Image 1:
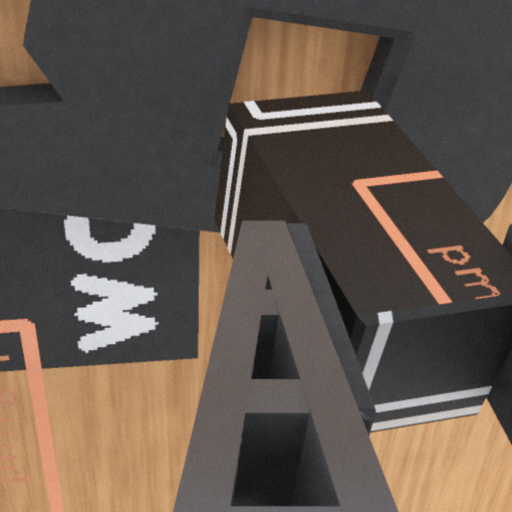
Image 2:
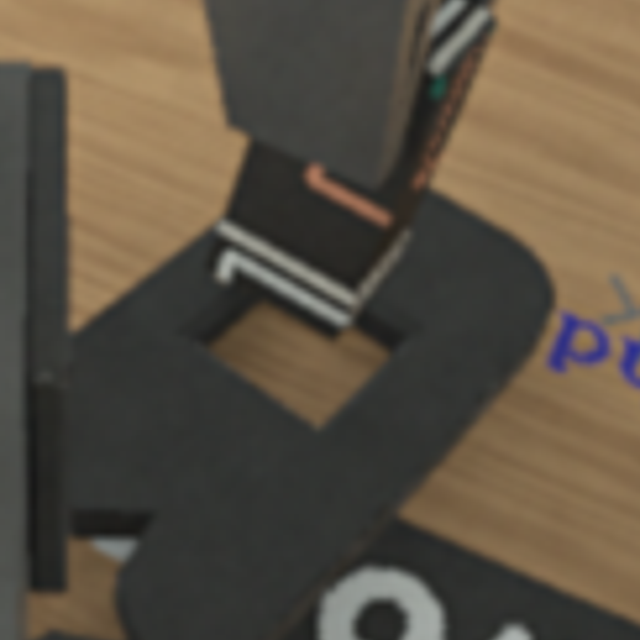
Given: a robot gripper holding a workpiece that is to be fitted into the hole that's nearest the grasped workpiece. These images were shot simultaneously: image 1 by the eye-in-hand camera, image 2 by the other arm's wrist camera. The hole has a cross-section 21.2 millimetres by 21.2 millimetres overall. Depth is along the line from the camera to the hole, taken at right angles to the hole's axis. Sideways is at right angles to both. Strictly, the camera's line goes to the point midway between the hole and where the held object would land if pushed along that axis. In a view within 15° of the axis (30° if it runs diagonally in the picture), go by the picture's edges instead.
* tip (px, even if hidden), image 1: (284, 155)
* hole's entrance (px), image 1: (305, 102)
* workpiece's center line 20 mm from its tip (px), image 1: (348, 253)
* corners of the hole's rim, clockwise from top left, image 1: (254, 21), (399, 43), (349, 172), (218, 156)
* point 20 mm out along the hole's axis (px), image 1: (341, 169)
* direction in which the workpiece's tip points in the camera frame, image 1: [-0.20, -0.66, 0.73]
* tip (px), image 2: (299, 273)
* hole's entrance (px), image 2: (305, 330)
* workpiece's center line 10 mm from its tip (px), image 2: (324, 210)
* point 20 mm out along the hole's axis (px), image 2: (329, 222)
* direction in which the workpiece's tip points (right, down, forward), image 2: [-0.18, 0.80, 0.58]
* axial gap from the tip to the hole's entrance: 16.4 mm
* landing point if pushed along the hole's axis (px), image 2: (280, 360)
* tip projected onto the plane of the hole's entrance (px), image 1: (261, 101)
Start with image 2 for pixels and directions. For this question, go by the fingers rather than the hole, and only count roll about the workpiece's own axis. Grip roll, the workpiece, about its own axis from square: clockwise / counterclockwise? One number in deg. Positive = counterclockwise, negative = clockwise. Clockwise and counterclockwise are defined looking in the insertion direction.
-1
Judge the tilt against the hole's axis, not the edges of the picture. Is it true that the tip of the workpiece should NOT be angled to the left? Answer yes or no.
yes
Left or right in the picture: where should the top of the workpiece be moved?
Left
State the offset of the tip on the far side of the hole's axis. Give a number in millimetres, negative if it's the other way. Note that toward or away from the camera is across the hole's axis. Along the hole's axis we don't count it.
-6.1
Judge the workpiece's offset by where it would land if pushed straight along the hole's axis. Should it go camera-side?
No.
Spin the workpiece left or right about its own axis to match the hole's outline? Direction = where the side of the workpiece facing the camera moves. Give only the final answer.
left
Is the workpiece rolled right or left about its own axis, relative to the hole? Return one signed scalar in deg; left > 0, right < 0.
-9
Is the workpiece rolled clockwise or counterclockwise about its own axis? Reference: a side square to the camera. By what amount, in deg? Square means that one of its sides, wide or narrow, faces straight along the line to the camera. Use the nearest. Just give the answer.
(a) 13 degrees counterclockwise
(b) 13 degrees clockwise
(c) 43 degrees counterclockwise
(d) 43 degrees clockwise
b
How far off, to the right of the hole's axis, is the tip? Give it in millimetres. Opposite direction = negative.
-2.3
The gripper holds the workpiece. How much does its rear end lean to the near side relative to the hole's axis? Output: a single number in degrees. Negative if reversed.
-7
